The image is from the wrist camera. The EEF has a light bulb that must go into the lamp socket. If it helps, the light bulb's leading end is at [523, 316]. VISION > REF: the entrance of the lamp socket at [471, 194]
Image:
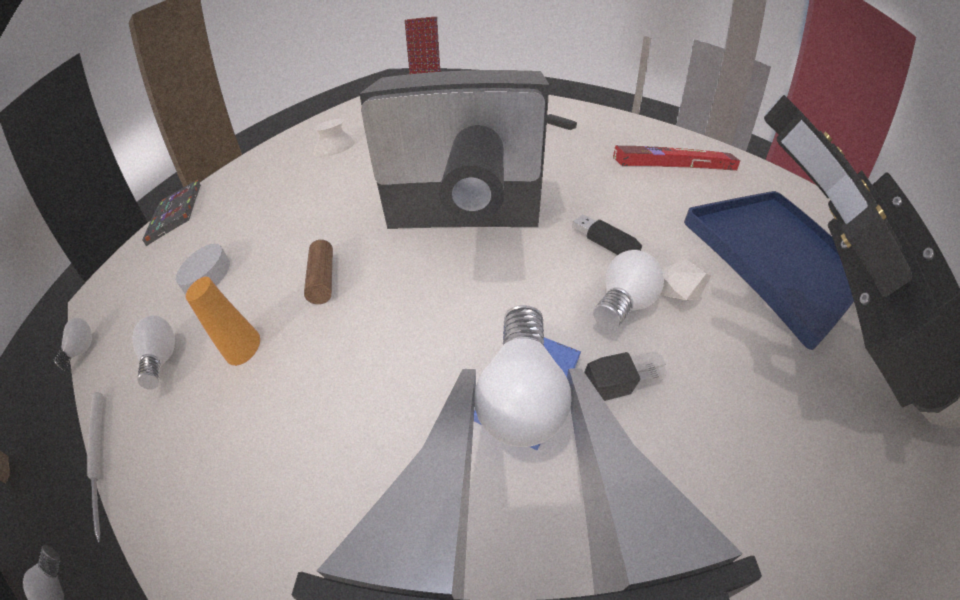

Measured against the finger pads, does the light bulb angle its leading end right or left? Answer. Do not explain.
right
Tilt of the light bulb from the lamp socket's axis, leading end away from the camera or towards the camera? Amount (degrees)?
2° towards
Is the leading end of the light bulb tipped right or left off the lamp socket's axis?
right
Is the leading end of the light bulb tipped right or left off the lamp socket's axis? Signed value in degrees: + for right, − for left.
2
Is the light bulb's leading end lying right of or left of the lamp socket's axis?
right
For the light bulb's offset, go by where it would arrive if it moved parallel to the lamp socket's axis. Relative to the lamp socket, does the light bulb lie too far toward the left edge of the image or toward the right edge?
It lies too far toward the right edge.
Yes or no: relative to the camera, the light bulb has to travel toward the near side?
Yes
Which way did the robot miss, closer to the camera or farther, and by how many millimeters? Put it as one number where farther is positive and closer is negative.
+23 mm
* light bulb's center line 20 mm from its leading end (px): [523, 366]
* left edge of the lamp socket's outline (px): [452, 194]
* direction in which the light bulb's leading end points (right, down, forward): [0.05, -0.77, 0.64]
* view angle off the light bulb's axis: 52°
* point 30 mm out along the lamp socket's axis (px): [465, 240]
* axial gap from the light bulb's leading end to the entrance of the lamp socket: 43 mm
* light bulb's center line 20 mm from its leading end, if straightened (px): [526, 365]
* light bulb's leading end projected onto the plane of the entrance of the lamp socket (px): [519, 241]
